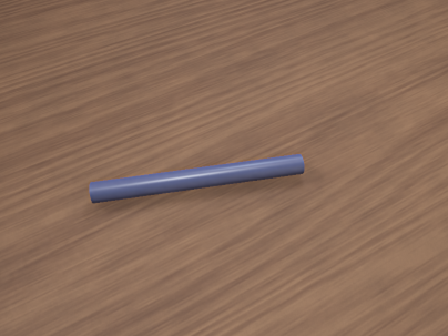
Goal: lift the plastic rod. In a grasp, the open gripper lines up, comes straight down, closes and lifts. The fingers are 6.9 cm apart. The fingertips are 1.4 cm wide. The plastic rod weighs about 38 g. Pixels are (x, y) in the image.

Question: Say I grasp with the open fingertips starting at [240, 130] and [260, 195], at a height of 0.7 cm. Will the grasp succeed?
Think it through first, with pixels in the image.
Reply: Way in: clear.
The fingers overlap it by 1.1 cm from their tips.
Width at the pads: 1.7 cm
Once gripped, the pads press on it head-on.
Weight: about 38 g
Center of mass: [199, 178], 4.6 cm horizontally from the middle of where it's gripped
The pads can hold that.
Answer: Yes
